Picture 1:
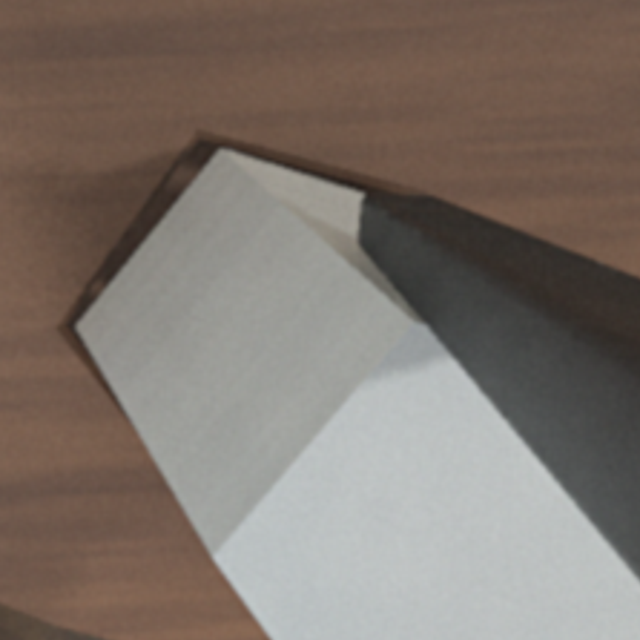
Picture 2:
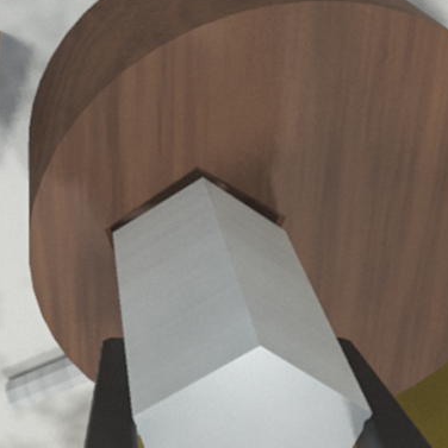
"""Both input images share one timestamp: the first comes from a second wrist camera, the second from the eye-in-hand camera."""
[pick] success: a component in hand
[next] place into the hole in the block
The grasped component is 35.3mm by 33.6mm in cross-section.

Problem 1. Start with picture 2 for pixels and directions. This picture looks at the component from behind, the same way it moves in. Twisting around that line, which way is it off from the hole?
Clockwise.

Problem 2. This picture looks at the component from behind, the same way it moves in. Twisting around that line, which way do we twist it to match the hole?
Counterclockwise.

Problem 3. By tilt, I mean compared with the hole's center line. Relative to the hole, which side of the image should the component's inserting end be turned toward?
Left

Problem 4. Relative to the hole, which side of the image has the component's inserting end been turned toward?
Right

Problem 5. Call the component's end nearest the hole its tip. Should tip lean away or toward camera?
toward

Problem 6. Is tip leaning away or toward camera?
away

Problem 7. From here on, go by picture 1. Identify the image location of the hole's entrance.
[259, 317]

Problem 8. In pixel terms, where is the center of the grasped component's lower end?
[269, 326]

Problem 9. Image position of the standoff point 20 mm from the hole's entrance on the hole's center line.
[342, 391]

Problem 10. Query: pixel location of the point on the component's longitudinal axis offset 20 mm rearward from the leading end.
[346, 413]

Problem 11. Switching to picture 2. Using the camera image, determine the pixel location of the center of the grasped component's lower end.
[197, 255]

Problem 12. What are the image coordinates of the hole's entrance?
[195, 247]

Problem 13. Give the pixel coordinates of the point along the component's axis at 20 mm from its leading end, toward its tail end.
[216, 325]

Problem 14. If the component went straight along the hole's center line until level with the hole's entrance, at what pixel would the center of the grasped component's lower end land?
[194, 247]

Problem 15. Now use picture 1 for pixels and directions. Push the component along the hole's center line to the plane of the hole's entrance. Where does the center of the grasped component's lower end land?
[259, 317]

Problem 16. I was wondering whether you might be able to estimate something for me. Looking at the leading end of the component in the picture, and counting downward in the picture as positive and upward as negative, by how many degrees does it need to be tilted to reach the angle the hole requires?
+2.5°

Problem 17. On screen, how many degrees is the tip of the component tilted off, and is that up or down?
2.5°, up
